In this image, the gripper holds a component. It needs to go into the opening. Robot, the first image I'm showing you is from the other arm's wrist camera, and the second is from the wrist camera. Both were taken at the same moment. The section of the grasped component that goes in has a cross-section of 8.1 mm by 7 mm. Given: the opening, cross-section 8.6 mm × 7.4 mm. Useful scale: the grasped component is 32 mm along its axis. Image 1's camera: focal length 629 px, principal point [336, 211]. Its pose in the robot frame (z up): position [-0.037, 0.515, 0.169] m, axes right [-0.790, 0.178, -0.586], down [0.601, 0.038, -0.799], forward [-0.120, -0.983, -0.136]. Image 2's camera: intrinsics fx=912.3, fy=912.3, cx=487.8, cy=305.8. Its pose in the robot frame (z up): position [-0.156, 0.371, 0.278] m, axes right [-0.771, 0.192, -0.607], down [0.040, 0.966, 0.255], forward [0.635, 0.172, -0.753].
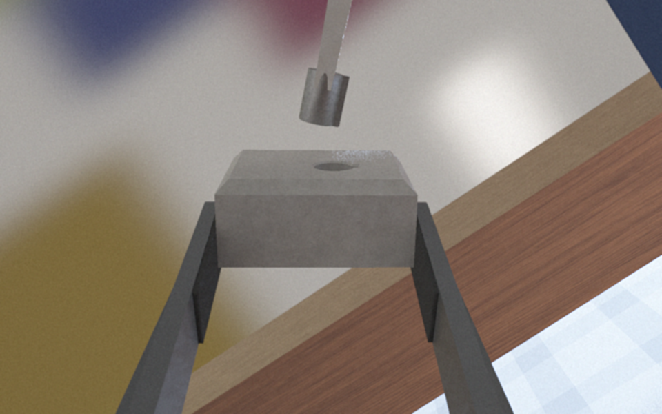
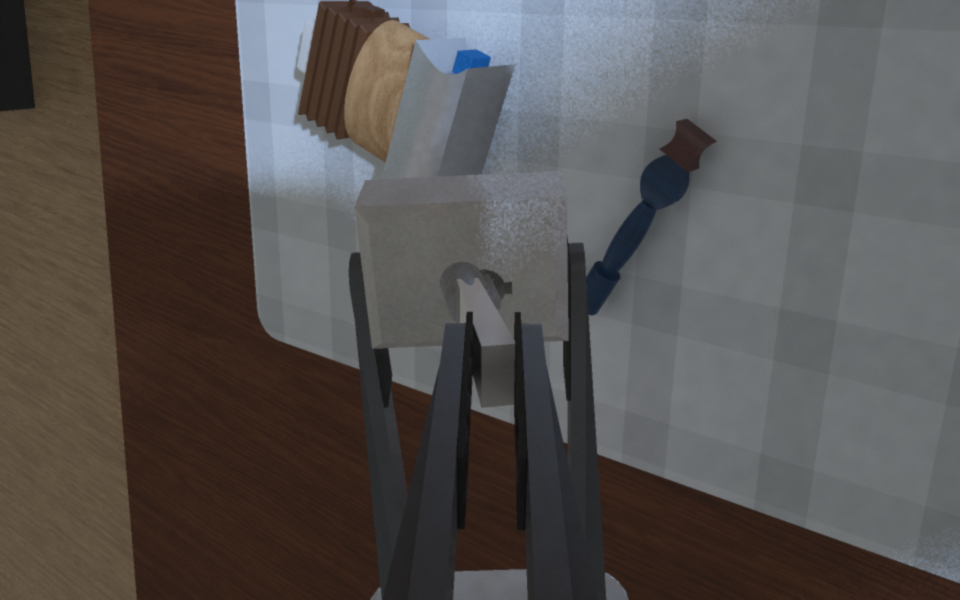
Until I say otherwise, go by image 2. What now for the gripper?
Swing the component's rear end 11° to the left and 2° further from the camera, pivoting on its tip. Turn it 3° anticlockwise, as seen from its rear end. Move the component 3.9 mm to the right and 5.0 mm further from the camera. Then push it straight in.
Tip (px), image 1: [316, 121]
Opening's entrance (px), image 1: [333, 165]
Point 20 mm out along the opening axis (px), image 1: [334, 58]
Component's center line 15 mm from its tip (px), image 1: [331, 44]
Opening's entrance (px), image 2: [484, 290]
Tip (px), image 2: [461, 280]
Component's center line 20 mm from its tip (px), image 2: [482, 336]
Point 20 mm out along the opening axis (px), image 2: [482, 346]
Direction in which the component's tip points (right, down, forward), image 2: [-0.18, -0.42, 0.89]
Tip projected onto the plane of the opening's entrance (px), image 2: [462, 262]
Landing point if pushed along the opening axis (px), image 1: [316, 158]
